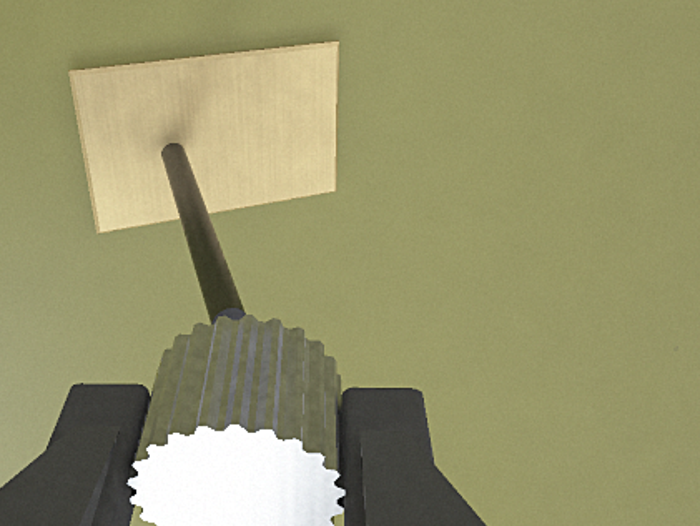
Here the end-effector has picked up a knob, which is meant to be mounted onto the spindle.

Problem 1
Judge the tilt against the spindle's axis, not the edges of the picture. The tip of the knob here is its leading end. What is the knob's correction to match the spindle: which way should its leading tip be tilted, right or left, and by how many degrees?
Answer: Left, 20 degrees
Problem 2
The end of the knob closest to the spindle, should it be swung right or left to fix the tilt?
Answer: It should be swung left.
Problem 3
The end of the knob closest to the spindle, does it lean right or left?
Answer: It leans right.
